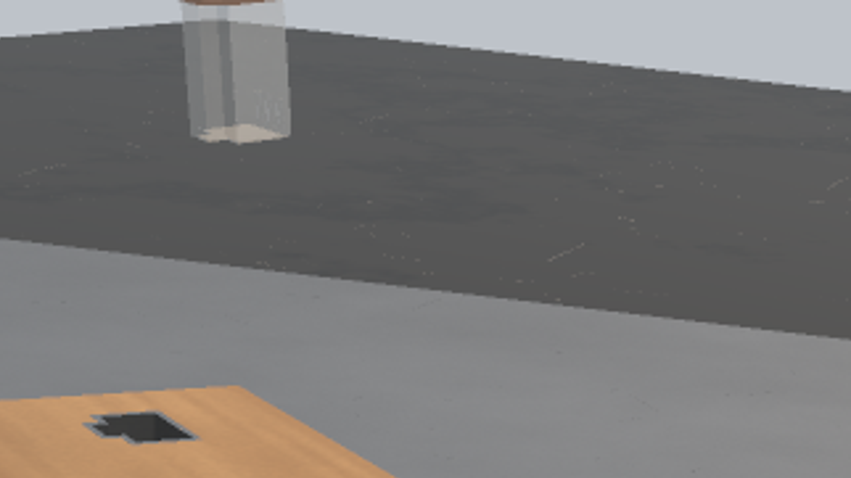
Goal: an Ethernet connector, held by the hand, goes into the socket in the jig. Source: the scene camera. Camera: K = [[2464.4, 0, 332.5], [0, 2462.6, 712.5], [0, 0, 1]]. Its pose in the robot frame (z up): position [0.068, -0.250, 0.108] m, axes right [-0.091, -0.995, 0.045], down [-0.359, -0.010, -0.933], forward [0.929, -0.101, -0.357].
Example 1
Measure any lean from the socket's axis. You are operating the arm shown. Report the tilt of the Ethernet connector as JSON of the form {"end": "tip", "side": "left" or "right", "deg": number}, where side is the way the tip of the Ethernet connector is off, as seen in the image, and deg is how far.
{"end": "tip", "side": "right", "deg": 6}
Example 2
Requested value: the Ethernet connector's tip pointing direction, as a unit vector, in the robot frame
[0.03, -0.10, -0.99]
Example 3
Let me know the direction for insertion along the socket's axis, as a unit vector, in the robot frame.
[0.00, 0.00, -1.00]
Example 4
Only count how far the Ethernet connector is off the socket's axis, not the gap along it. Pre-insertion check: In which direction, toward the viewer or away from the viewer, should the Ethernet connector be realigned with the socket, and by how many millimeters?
Toward the viewer, 11.3 mm
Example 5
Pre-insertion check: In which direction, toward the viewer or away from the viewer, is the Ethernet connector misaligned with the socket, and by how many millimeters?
Away from the viewer, 11.3 mm
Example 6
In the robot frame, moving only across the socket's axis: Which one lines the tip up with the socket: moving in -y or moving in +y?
+y
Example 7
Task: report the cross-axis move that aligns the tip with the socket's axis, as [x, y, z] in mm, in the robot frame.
[-10.8, 10.8, 0.0]
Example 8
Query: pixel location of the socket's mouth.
[145, 427]
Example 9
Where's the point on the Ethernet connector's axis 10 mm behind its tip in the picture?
[238, 43]
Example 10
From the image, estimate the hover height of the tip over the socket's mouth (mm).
31.6 mm
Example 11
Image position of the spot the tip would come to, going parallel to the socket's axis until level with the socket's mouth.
[235, 406]
